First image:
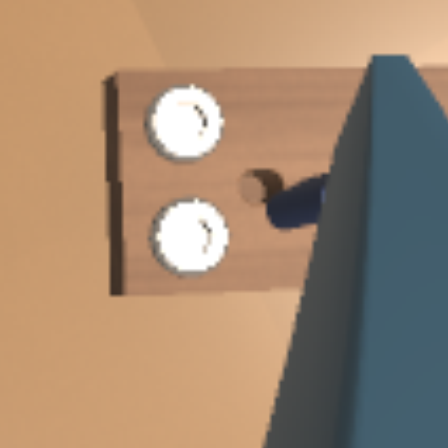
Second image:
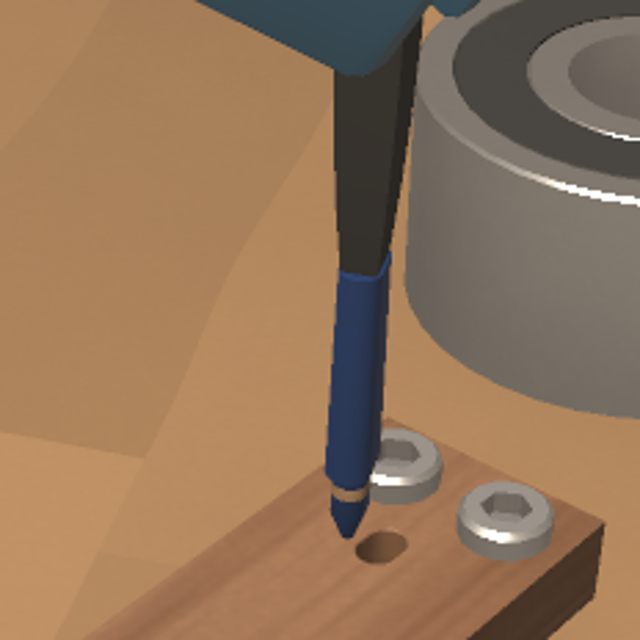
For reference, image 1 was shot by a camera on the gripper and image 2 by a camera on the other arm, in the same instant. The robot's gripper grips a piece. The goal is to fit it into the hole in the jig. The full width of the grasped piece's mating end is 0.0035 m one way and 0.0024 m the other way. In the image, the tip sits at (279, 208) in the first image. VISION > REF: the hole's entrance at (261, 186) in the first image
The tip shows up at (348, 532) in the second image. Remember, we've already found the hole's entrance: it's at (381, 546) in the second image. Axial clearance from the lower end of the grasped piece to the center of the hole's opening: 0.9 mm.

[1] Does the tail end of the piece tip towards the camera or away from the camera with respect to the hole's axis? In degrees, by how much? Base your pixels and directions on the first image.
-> 2.5° towards
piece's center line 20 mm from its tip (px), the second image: (365, 260)

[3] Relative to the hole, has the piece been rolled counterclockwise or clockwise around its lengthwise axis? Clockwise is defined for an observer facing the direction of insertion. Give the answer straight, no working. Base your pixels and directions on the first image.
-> counterclockwise
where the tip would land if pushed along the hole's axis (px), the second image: (347, 543)
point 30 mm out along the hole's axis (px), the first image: (397, 147)

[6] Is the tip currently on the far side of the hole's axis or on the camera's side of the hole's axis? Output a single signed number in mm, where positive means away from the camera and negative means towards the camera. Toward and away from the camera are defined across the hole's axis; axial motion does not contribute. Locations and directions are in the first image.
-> 1

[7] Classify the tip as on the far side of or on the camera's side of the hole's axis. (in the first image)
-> far side
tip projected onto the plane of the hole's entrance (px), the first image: (276, 208)
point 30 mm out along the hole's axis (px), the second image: (401, 125)
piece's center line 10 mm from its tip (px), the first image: (313, 200)

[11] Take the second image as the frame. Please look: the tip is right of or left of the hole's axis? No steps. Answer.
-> left

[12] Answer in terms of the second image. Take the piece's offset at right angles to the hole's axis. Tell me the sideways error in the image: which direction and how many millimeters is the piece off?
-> Left, 2 mm
